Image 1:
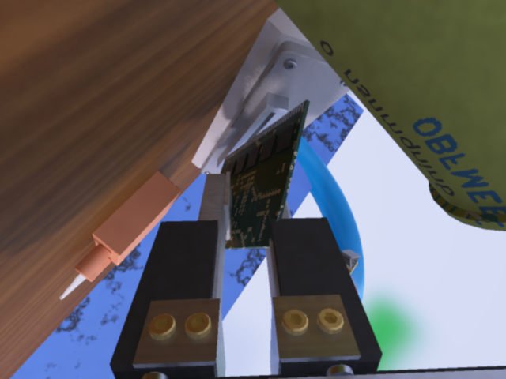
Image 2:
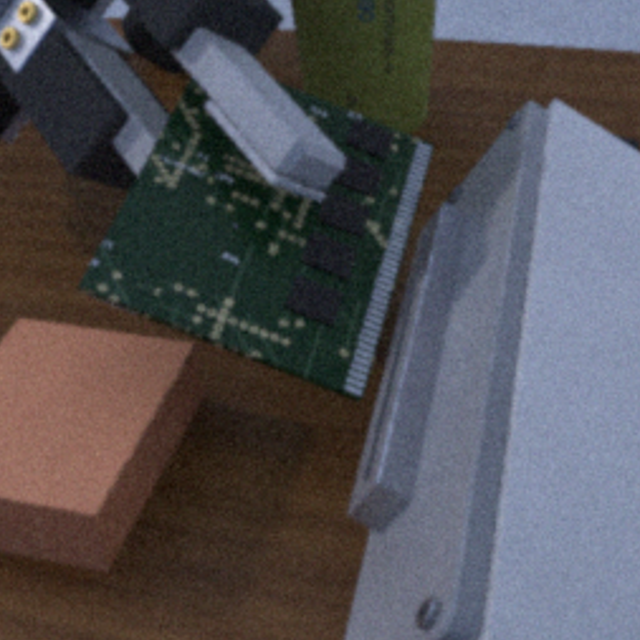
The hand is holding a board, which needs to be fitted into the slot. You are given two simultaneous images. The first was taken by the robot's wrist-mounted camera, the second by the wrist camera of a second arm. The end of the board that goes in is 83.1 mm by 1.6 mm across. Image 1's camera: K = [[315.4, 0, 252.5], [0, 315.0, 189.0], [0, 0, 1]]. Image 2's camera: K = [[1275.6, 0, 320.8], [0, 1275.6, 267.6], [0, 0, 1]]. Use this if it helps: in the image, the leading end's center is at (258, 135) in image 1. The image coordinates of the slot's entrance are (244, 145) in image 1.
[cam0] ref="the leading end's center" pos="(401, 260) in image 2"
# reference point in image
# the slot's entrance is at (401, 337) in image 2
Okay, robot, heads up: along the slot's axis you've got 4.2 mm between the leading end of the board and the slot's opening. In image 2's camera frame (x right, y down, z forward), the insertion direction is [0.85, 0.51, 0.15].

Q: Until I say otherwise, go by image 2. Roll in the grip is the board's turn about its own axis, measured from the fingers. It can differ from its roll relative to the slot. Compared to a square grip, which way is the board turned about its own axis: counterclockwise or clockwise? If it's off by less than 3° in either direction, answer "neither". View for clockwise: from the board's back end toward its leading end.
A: Clockwise

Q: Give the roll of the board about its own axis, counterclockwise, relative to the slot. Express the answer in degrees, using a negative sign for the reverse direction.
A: -7

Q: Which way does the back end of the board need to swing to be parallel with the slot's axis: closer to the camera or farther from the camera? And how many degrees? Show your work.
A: If it were straight, the board would be seen about 79° from end-on
It's seen about 84° from end-on
Its back end leans 84 - 79 = 5° farther from the camera, so its leading end points closer to the camera
Answer: Closer, 5°

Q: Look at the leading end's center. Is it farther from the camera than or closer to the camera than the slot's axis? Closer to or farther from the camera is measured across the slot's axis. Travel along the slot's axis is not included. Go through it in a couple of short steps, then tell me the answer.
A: Image 2: leading end at (401, 260), slot at (401, 337)
Image 1: leading end at (258, 135), slot at (244, 145)
Let g be the gap along the axis, d the offset away from image 2's camera, and s the offset downward in image 2
s ≈ -13.9 mm
In image 2 it looks 8.7 mm out along the axis: 0.97 g + 0.23 d + 0.01 s = 8.7
In image 1 it looks -6.0 mm out along the axis: 0.91 g - 0.39 d + 0.13 s = -6.0
Solving: g = 4.2 mm, d = 20.6 mm
Answer: Farther
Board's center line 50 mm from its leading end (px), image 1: (230, 228)
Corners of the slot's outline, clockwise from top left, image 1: (270, 113), (274, 114), (227, 167), (224, 166)
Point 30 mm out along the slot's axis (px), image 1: (239, 195)
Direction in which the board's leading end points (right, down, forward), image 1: [0.26, -0.91, 0.33]
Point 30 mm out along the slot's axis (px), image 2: (276, 263)
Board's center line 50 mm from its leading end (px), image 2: (188, 175)
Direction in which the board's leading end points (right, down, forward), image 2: [0.93, 0.37, 0.04]
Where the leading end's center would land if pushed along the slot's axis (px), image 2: (417, 270)
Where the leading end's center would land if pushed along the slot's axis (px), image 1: (258, 127)

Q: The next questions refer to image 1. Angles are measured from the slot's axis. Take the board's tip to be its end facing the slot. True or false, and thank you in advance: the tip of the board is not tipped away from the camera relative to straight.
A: False
